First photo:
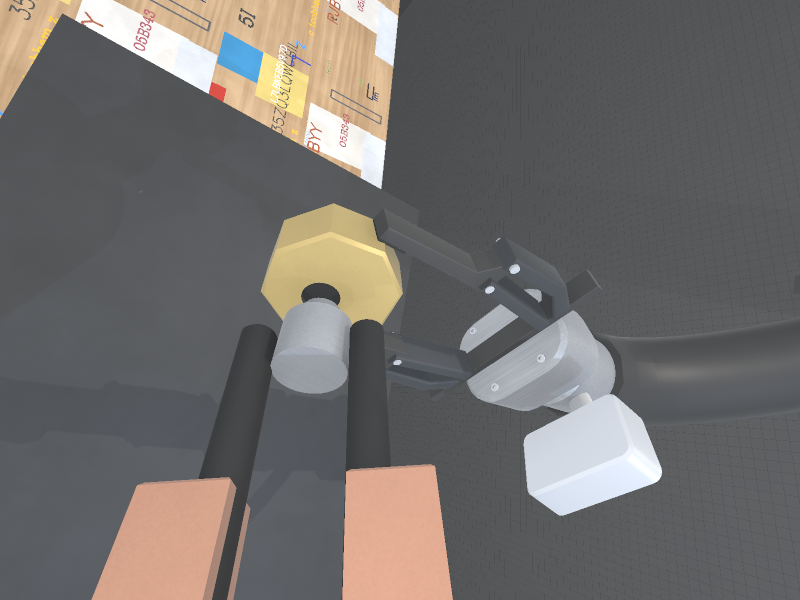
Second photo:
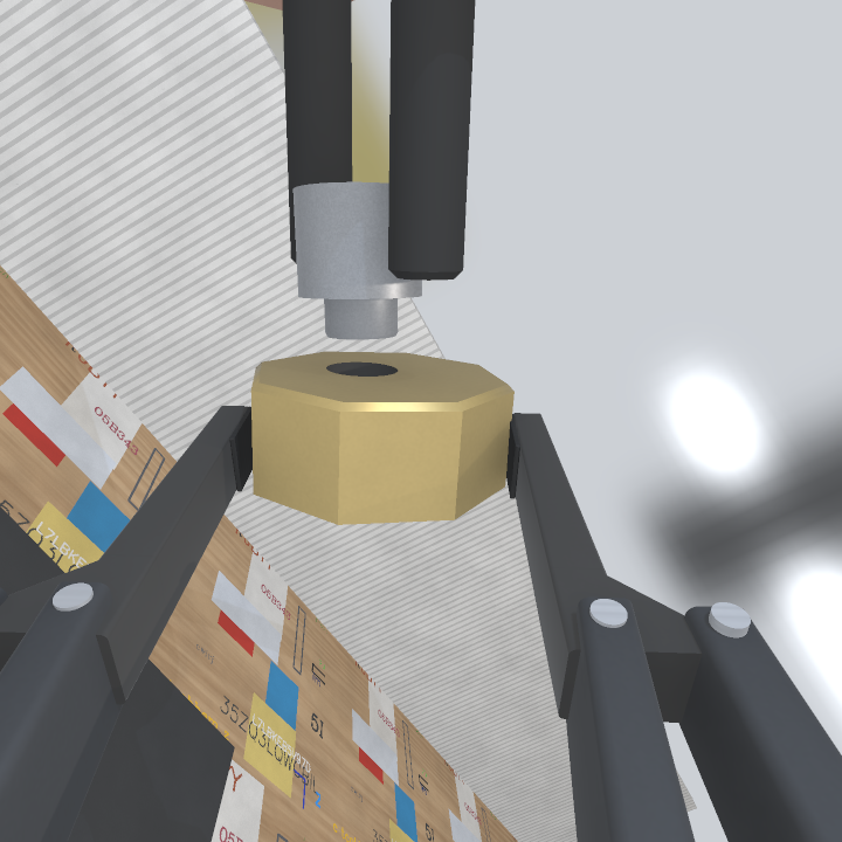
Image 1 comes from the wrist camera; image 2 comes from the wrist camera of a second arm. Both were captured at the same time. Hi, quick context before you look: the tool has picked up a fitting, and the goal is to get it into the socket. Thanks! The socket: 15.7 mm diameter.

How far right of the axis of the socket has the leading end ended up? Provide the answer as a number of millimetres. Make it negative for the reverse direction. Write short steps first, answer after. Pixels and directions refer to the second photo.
Leading end at (361, 335), socket at (362, 368)
Gap along the axis ≈ 7.4 mm
Pushed straight in, it lands at (361, 369)
Its miss has a component of 1.2 px left
Scale that way ≈ 4.62 px/mm
Offset = 1.2 / 4.62 = 0.3 mm
Final answer: -0.3

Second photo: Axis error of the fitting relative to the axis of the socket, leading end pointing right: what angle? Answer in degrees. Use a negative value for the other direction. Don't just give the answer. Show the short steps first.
Leading end at (361, 335)
20 mm back along its center line: (359, 238)
If it were straight, that would be at (364, 238)
The difference has a component of 5.3 px left
At about 4.89 px/mm, that's 5.3 / 4.89 = 1.1 mm
Its tail end leans asin(1.1 / 20) = 3° that way, so its leading end points right
Final answer: +3

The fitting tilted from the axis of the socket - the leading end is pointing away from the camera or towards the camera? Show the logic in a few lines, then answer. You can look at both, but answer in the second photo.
If it were straight, the fitting would be seen about 82° from end-on
It's seen about 84° from end-on
Its tail end leans 84 - 82 = 2° away from the camera, so its leading end points towards the camera
Final answer: Towards

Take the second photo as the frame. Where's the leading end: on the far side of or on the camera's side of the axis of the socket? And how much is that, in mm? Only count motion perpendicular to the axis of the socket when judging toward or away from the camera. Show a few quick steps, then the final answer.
The second photo: leading end at (361, 335), socket at (362, 368)
The first photo: leading end at (321, 311), socket at (320, 297)
Let g be the gap along the axis, d the offset away from the second photo's camera, and s the offset to the right in the second photo
s ≈ -0.3 mm
In the second photo it looks 7.1 mm out along the axis: 0.98 g + 0.2 d = 7.1
In the first photo it looks 0.8 mm across the axis (right is positive): -0.93 d + 0.37 s = 0.8
Solving: g = 7.4 mm, d = -1.0 mm
Final answer: 1.0 mm to the camera's side
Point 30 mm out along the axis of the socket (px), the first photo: (314, 353)
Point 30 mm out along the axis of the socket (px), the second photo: (366, 225)
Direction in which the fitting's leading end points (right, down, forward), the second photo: [0.00, 0.97, 0.24]
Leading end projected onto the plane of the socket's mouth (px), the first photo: (322, 299)

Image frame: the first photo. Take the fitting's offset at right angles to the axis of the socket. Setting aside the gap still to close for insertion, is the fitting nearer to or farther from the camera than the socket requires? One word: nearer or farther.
farther

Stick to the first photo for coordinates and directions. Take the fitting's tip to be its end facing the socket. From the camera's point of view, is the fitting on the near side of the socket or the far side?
The far side.
